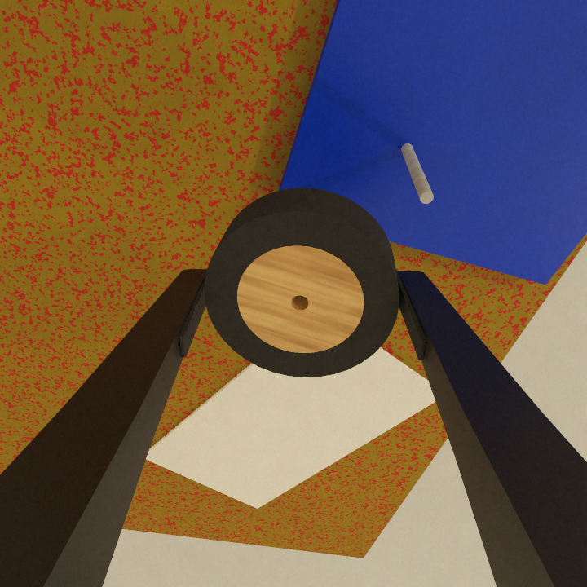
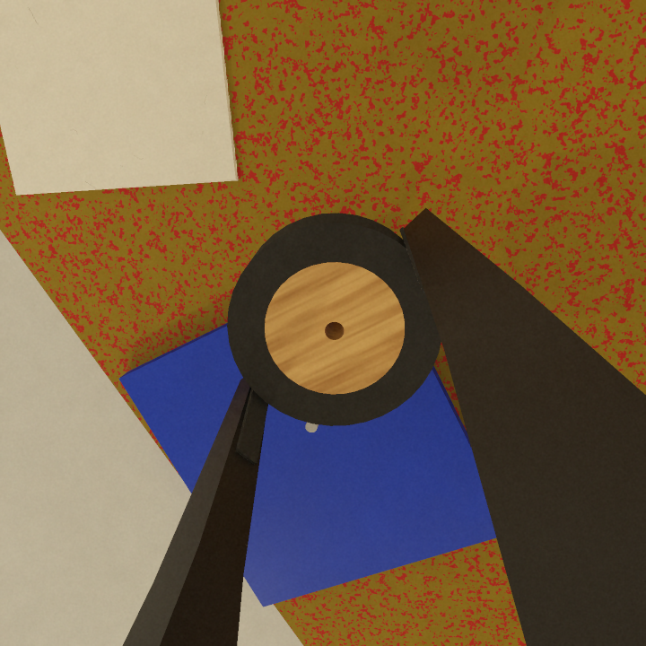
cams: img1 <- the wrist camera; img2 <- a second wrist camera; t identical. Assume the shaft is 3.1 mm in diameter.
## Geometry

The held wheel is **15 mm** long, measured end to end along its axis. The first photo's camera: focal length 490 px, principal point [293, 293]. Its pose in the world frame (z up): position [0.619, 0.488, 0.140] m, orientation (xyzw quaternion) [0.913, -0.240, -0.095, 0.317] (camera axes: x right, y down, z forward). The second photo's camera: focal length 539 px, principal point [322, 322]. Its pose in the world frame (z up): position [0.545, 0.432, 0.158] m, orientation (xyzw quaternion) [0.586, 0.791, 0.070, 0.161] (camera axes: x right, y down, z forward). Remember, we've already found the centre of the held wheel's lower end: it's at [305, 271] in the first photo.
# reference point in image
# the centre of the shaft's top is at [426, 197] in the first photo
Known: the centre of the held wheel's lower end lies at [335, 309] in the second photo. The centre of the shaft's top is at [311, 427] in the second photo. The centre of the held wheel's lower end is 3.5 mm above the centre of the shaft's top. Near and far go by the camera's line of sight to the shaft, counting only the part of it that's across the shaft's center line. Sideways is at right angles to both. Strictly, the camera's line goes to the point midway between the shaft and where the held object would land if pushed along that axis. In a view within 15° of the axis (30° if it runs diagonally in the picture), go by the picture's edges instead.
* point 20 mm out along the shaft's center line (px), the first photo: [445, 244]
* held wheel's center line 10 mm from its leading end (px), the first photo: [301, 291]
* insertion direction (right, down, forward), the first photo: [0.02, -0.62, 0.78]
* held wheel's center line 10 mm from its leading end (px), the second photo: [334, 323]
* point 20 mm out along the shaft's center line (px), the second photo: [294, 470]
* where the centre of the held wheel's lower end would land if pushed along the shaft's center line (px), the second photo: [337, 304]
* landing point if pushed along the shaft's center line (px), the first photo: [305, 263]
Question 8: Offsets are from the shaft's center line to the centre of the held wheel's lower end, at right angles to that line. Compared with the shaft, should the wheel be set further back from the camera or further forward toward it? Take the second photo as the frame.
Further back
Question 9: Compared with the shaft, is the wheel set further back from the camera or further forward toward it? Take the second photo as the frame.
Further forward
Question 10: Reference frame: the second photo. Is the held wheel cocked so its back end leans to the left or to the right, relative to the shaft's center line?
right
